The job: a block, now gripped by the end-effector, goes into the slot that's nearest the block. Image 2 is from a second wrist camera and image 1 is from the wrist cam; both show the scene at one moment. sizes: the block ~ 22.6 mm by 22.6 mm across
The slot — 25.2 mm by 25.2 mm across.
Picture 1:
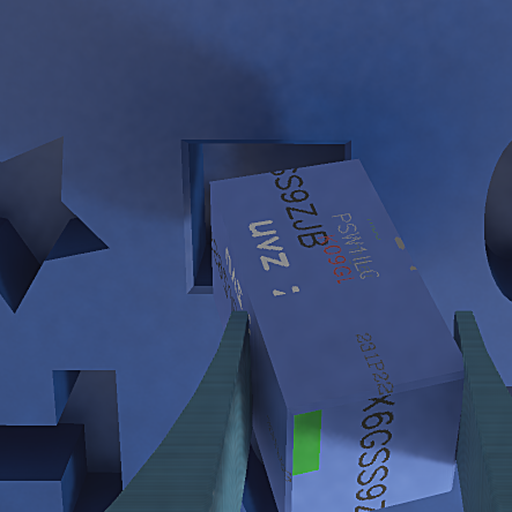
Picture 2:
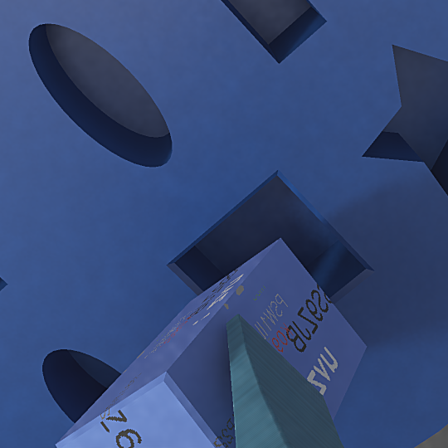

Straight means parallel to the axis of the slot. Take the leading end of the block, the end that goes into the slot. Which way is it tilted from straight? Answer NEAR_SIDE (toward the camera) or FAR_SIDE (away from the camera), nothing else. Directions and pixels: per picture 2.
FAR_SIDE
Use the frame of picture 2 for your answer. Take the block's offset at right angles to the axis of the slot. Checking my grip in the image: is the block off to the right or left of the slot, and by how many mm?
Left, 1 mm
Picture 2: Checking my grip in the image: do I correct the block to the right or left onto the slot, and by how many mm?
Right, 1 mm
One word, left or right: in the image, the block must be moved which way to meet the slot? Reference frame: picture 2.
right
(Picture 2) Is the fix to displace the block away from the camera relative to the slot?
No
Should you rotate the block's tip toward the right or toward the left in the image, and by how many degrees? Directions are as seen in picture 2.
Toward the left, 24°
